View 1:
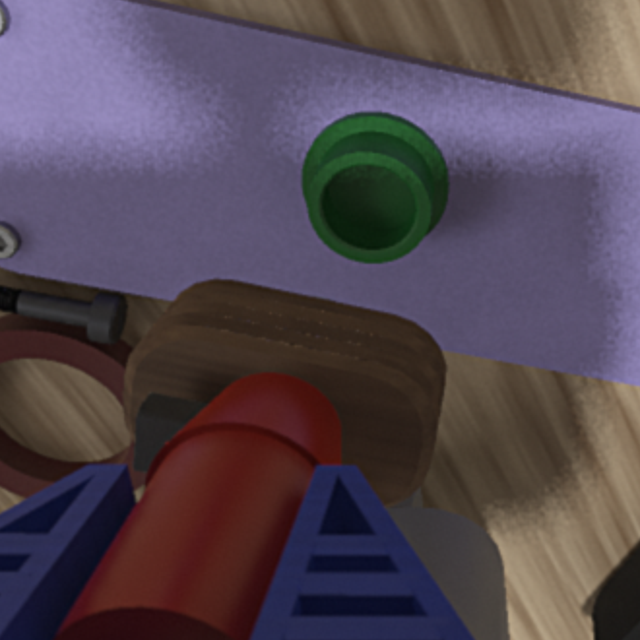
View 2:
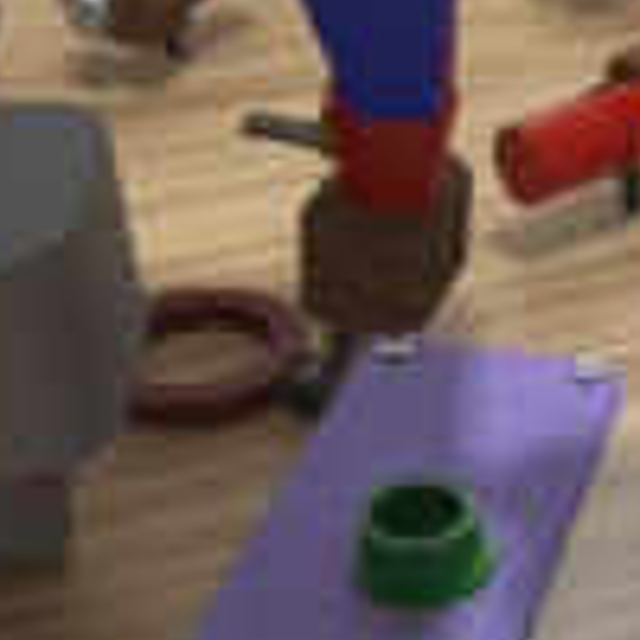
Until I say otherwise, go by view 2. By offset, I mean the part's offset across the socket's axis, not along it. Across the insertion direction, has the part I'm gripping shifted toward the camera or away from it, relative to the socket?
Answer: It has shifted away from the camera.
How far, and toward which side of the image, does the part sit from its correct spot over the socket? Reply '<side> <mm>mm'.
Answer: left 1.7mm
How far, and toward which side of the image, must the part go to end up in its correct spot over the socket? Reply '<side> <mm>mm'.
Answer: right 1.7mm
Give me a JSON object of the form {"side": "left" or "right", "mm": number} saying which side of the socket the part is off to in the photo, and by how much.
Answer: {"side": "left", "mm": 1.7}
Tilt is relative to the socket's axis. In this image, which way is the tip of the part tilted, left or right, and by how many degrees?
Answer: Left, 6.8 degrees
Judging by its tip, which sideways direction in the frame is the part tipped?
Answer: Left
